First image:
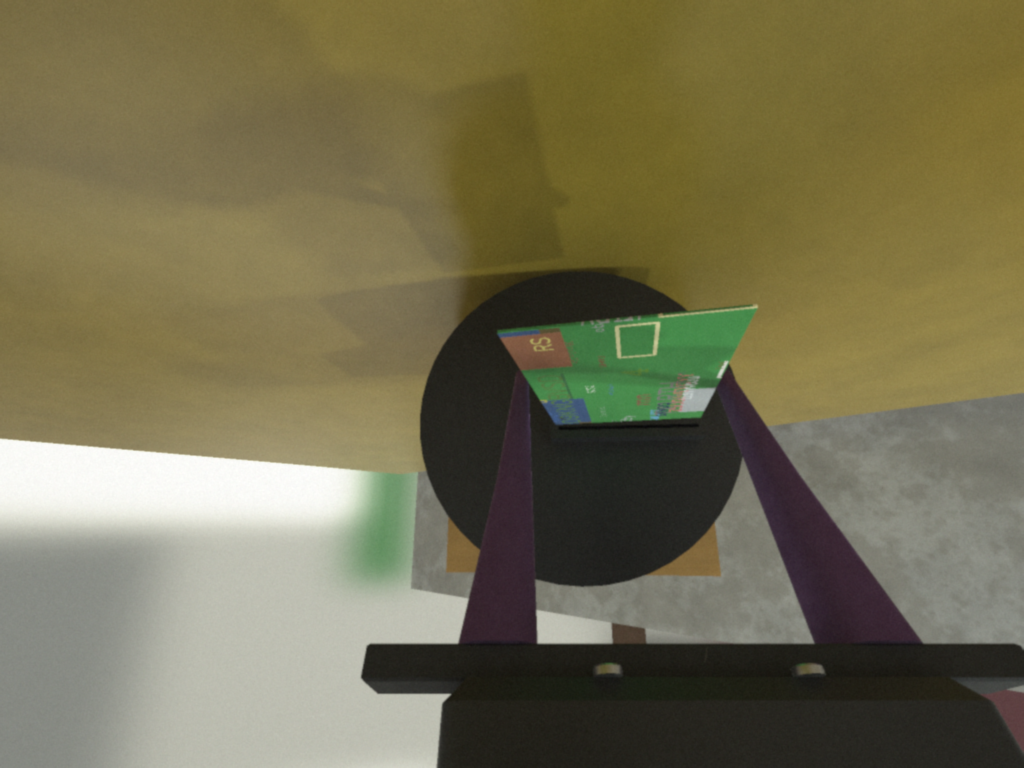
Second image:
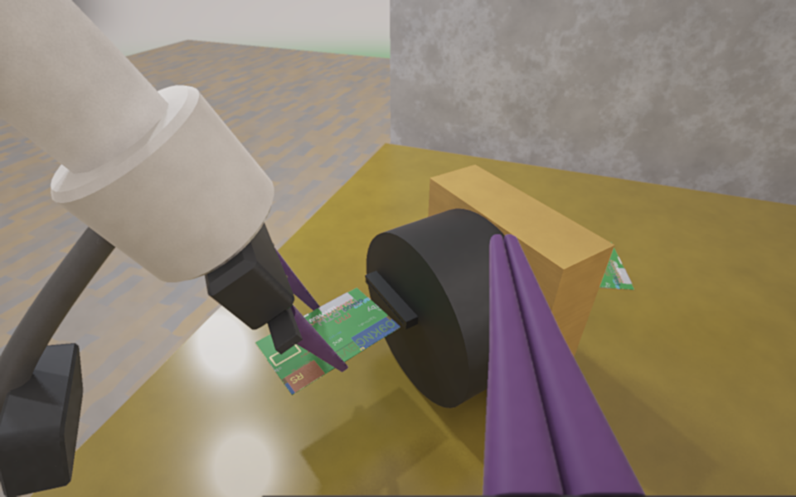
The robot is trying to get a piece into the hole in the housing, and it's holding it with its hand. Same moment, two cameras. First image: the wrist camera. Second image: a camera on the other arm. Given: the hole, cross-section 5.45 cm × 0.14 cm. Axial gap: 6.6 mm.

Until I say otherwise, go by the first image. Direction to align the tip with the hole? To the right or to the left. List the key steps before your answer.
Tip at x=625, y=420, hole at x=627, y=426
Gap along the axis ≈ 6.6 mm
Pushed straight in, it lands at x=623, y=423
Its miss has a component of 3.4 px to the left
Scale that way ≈ 2.57 px/mm
Offset = 3.4 / 2.57 = 1.3 mm
Answer: right
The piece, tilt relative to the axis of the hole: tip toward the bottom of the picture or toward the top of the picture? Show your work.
Tip at x=625, y=420
50 mm back along its center line: x=622, y=376
If it were straight, that would be at x=645, y=381
The difference has a component of 6.8 px toward the top of the picture
At about 3.38 px/mm, that's 6.8 / 3.38 = 2.0 mm
Its back end leans asin(2.0 / 50) = 2° that way, so its tip points toward the bottom of the picture
Answer: down
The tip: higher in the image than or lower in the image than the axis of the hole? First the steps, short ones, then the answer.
Tip at x=625, y=420, hole at x=627, y=426
Gap along the axis ≈ 6.6 mm
Pushed straight in, it lands at x=623, y=423
Its miss has a component of 3.3 px toward the top of the picture
Scale that way ≈ 2.48 px/mm
Offset = 3.3 / 2.48 = 1.3 mm
Answer: higher
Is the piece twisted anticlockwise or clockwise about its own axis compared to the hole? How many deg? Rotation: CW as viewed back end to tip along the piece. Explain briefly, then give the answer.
Across its tip, its midline runs from x=559, y=423 to x=696, y=416
Matched to the hole, that would run from x=559, y=423 to x=696, y=416
So it's rolled about 0°
Answer: 0°
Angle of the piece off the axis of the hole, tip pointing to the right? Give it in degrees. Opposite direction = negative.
7
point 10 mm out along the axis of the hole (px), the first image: x=630, y=421
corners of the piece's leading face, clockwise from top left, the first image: x=559, y=422, x=696, y=415, x=696, y=417, x=559, y=424
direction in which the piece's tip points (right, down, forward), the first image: [0.24, 0.32, 0.92]
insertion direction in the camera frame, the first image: [0.12, 0.29, 0.95]
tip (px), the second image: x=377, y=306
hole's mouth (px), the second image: x=384, y=300
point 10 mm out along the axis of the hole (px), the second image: x=372, y=305
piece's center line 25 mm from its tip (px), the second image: x=349, y=322
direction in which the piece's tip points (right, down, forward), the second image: [0.78, -0.40, 0.48]
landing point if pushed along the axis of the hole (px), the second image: x=385, y=303
